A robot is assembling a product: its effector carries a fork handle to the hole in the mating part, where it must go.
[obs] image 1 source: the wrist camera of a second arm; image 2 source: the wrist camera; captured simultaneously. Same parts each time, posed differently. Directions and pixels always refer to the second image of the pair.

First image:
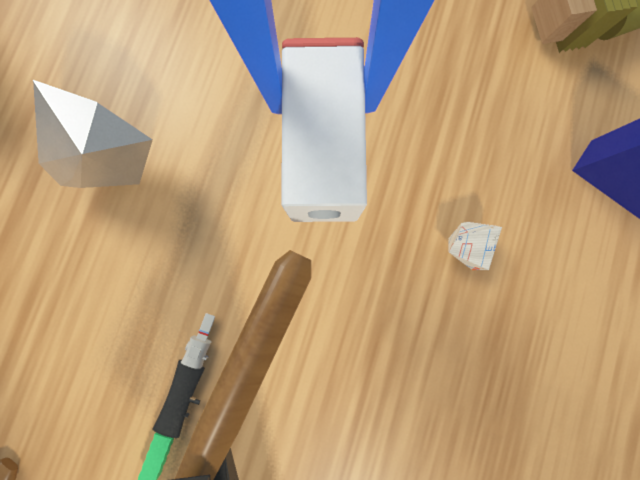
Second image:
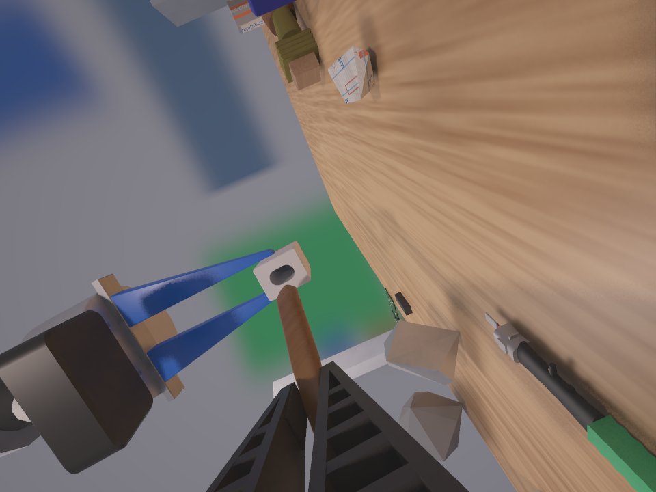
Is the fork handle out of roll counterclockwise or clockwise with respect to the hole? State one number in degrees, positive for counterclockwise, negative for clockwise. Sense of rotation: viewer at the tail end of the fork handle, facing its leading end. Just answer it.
+28
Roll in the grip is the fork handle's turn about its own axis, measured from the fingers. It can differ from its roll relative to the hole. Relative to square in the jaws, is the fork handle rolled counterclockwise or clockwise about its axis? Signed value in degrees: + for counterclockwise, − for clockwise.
+28
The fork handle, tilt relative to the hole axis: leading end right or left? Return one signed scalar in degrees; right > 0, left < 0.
-13
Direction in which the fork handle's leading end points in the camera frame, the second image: [-0.27, -0.48, 0.84]

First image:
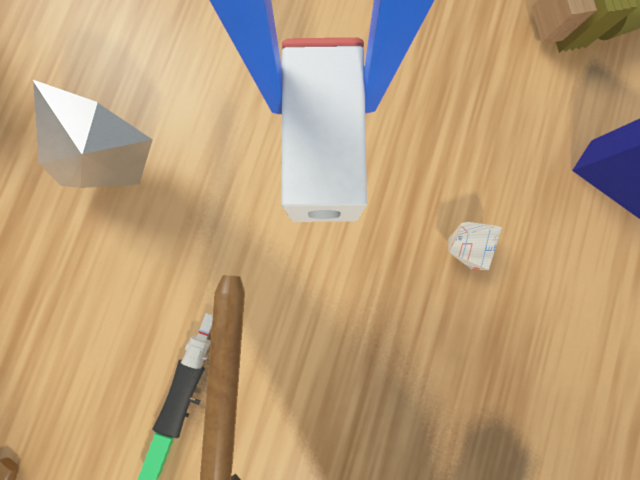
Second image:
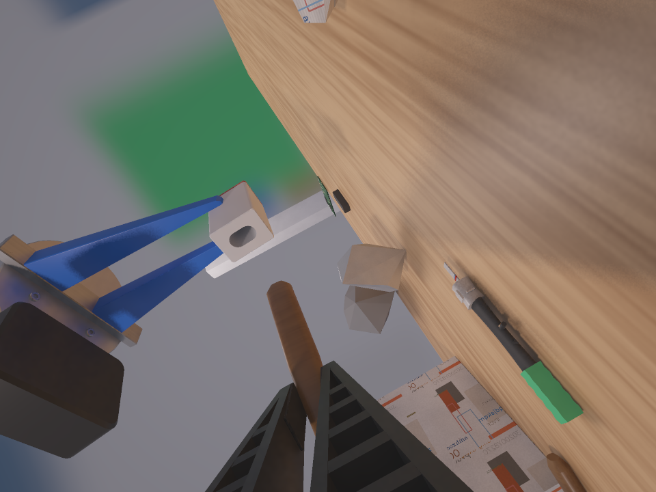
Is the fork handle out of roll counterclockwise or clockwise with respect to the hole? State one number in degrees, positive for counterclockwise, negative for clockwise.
-10
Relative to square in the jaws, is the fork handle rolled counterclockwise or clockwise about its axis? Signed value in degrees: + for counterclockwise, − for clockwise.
-7
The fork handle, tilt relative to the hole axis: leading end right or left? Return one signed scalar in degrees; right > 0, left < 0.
-1
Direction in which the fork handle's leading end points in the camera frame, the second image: [-0.33, -0.53, 0.78]

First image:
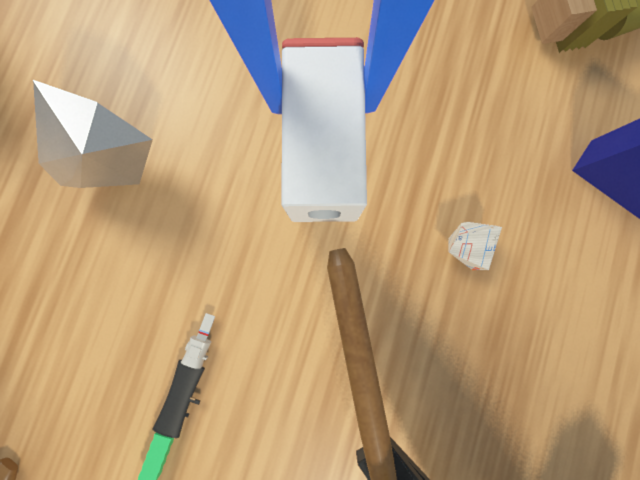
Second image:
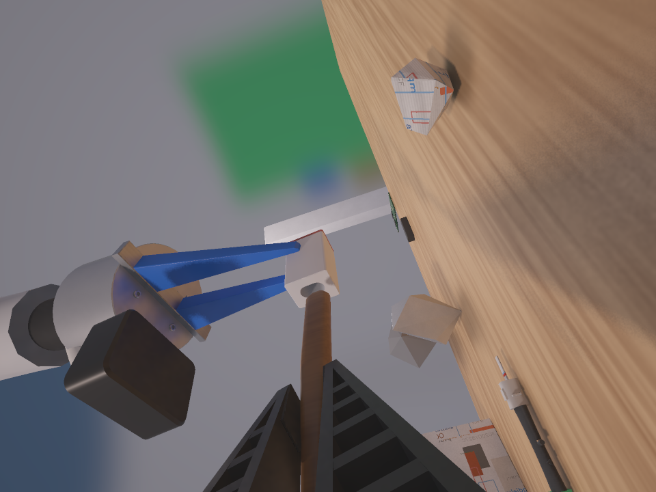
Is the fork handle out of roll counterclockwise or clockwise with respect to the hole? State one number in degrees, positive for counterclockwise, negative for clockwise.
0
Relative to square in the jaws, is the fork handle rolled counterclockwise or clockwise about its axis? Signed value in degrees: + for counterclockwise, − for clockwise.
-2
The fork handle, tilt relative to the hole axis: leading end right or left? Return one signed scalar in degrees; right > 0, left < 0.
+3
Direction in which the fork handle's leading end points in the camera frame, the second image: [-0.01, -0.42, 0.91]

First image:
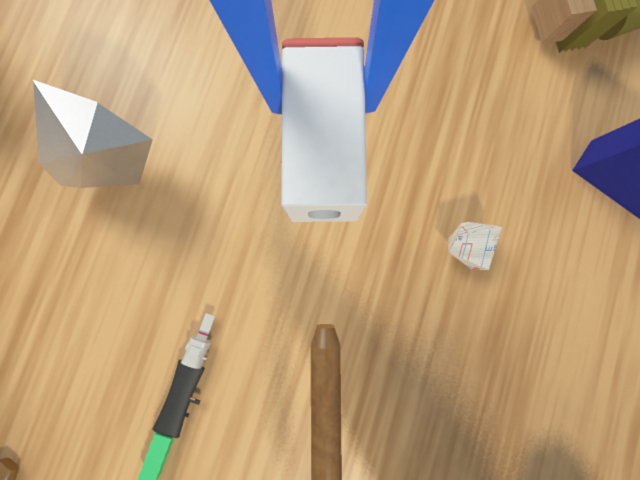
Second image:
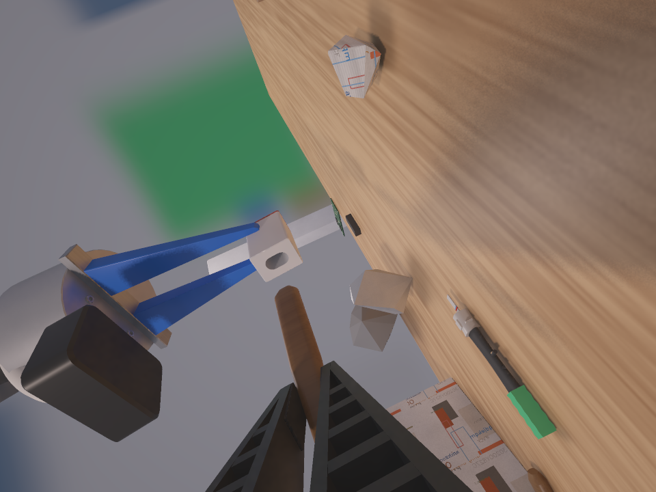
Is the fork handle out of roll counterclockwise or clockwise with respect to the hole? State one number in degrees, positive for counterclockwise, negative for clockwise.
0
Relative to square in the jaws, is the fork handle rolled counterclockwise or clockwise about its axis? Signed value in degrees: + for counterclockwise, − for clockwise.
0
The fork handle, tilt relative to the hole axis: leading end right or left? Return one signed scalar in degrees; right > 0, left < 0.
0
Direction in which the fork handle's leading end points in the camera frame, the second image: [-0.27, -0.48, 0.84]
